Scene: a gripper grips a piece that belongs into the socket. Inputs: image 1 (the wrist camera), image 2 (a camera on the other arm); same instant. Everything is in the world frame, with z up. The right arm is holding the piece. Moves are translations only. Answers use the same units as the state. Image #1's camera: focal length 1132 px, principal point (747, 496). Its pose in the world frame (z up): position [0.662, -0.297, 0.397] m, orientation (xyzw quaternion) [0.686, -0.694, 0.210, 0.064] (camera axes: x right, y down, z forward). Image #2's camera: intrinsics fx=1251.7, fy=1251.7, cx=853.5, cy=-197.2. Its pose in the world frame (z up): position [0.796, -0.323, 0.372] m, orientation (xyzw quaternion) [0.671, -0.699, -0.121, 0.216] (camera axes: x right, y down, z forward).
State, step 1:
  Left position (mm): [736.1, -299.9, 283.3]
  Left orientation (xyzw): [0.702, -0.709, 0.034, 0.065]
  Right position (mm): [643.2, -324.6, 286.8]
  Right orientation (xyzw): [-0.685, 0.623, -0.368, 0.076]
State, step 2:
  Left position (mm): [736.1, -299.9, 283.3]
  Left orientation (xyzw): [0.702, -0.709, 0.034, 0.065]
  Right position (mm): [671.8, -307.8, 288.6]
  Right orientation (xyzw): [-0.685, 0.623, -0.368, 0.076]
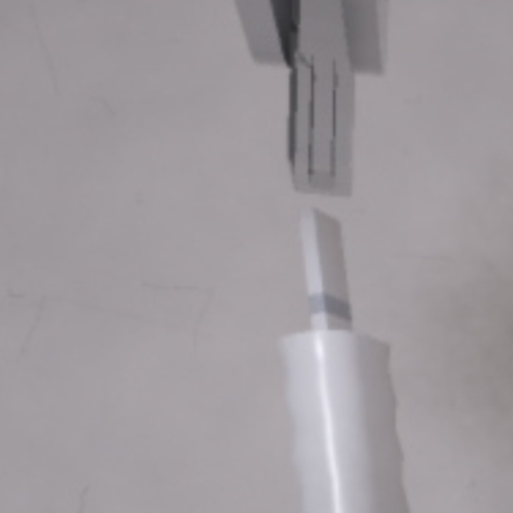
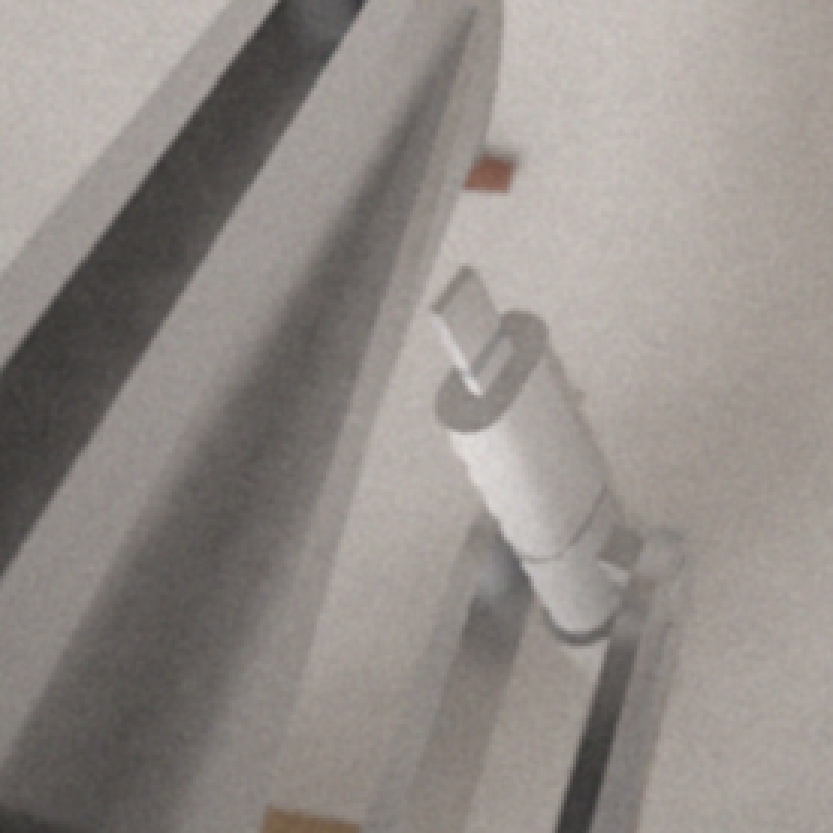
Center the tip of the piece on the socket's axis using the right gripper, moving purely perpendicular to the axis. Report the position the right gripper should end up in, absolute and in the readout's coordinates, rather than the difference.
[673.1, -308.1, 277.6]
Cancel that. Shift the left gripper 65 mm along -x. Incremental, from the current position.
[-65.0, 0.0, 0.0]
